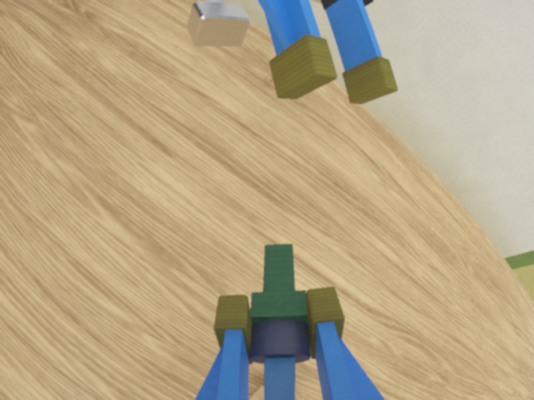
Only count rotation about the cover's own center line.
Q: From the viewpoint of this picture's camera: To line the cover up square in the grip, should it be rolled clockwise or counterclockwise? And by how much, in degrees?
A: Clockwise, 1°
